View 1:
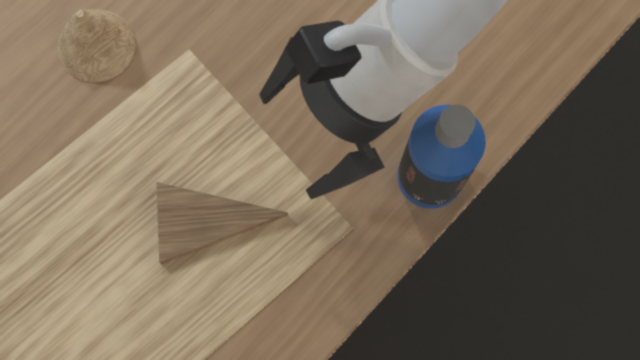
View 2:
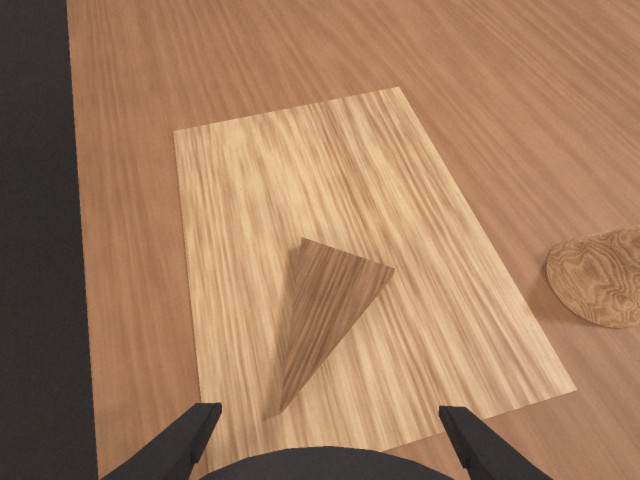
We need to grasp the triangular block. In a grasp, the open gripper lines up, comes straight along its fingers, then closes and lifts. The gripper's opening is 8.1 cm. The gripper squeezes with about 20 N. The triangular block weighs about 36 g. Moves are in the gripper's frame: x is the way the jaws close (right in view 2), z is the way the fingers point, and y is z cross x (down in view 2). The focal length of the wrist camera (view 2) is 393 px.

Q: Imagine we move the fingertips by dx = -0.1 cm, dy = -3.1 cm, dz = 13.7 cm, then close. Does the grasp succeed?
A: No.

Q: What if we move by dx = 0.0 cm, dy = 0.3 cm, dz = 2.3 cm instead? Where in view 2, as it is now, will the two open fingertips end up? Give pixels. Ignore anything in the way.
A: [236, 383] and [423, 385]

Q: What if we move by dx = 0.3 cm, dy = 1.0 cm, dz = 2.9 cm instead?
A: [247, 390] and [426, 393]

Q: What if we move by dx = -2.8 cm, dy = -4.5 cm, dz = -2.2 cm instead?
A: [105, 312] and [370, 314]
